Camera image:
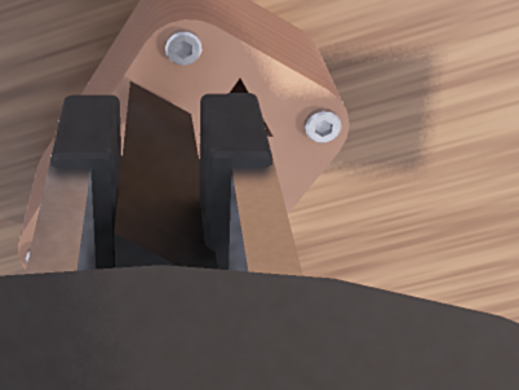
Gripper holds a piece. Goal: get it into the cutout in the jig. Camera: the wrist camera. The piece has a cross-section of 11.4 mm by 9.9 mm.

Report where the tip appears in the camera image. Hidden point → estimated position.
(150,114)
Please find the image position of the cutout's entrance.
(237,116)
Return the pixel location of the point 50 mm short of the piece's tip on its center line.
(150,236)
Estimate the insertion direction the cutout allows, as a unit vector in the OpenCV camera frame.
[0.07, -0.42, 0.90]
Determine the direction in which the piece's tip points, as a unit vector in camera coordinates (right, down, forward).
[0.08, -0.24, 0.97]
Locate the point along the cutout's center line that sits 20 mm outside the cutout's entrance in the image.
(249,178)
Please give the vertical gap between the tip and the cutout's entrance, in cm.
0.28 cm
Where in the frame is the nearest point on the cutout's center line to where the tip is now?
(238,124)
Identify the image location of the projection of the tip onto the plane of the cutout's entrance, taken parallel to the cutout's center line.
(151,106)
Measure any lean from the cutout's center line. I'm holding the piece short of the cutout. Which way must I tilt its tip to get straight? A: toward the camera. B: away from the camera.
A
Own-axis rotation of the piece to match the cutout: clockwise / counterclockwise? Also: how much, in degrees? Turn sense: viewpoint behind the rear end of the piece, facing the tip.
clockwise, 32 degrees
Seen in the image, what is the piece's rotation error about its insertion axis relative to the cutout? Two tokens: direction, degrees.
anticlockwise 32
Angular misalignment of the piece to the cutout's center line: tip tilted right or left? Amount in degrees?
left, 1 degree
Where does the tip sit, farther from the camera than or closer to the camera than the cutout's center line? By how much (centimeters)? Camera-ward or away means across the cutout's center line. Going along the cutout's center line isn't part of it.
closer, 0.33 cm
